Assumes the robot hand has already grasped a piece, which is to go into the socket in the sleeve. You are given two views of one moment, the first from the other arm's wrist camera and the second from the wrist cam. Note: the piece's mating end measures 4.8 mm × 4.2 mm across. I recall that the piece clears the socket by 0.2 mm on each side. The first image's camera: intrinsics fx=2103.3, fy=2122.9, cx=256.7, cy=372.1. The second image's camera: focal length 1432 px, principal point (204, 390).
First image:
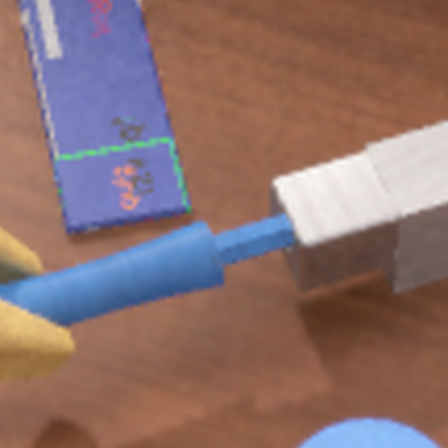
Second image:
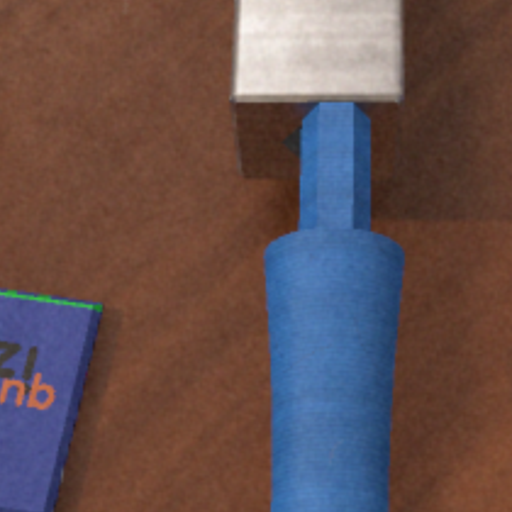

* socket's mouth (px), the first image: (285, 237)
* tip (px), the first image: (288, 229)
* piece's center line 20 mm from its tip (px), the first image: (147, 272)
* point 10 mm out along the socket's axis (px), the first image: (216, 258)
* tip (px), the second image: (336, 118)
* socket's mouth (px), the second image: (317, 142)
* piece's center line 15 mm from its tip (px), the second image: (333, 312)
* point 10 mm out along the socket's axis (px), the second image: (314, 266)
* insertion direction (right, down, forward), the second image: [0.05, -0.93, 0.37]
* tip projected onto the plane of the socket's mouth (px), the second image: (336, 116)
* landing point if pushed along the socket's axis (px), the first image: (289, 229)

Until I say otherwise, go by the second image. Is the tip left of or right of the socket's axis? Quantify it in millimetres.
1.3 mm right

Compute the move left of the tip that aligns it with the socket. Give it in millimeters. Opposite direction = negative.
1.3

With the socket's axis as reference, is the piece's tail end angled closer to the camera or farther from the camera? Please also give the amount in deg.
0 degrees

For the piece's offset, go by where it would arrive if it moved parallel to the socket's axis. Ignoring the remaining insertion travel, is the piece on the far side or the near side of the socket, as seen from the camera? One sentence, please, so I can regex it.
It is on the near side.

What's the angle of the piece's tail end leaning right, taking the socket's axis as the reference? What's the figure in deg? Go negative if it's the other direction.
0

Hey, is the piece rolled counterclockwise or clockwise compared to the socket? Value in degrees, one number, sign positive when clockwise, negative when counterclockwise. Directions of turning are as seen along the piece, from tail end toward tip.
0

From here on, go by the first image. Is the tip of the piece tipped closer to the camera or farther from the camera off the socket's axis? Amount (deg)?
0 degrees
